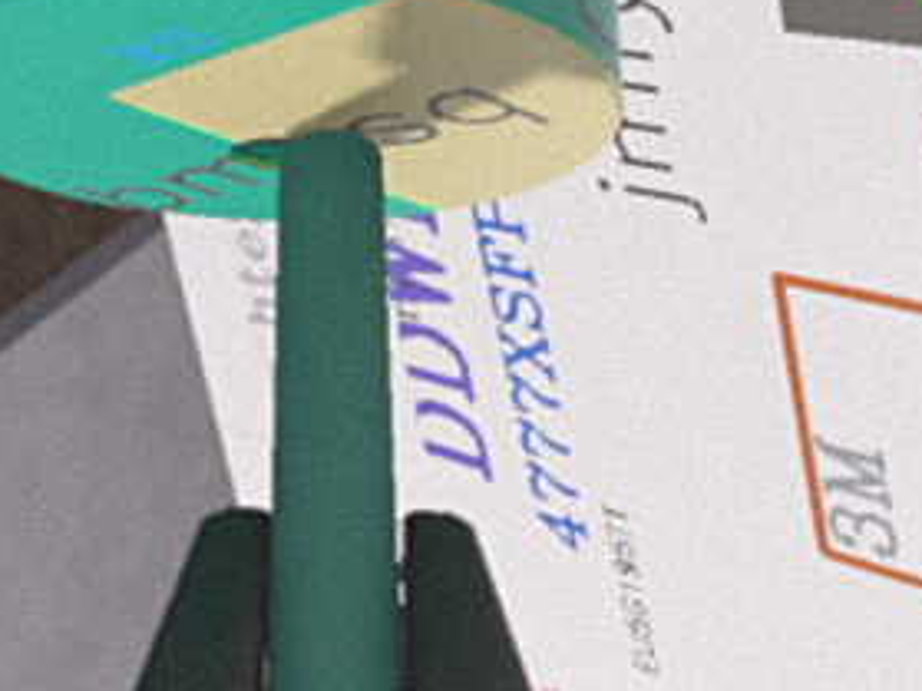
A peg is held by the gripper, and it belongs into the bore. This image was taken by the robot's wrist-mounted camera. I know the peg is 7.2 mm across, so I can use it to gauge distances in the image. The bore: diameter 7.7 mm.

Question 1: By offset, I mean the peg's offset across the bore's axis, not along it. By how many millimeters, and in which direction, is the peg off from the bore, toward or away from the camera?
4 mm toward the camera

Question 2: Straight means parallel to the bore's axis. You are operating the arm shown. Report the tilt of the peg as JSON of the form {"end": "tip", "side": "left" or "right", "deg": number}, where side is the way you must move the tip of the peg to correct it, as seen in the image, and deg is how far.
{"end": "tip", "side": "right", "deg": 2}

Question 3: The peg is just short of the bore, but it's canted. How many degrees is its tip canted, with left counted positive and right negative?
+2°

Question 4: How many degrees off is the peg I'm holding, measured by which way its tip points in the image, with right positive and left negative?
-2°

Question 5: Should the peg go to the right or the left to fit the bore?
It should go to the left.

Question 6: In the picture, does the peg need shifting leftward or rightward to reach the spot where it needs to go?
It needs shifting leftward.

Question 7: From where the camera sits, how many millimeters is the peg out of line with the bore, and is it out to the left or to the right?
3 mm, to the right

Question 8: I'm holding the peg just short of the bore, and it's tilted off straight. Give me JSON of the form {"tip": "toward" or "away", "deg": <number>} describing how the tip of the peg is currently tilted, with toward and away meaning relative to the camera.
{"tip": "away", "deg": 20}

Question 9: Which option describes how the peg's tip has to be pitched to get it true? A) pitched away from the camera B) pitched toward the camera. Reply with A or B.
B

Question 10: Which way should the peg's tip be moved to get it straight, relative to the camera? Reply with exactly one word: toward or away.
toward
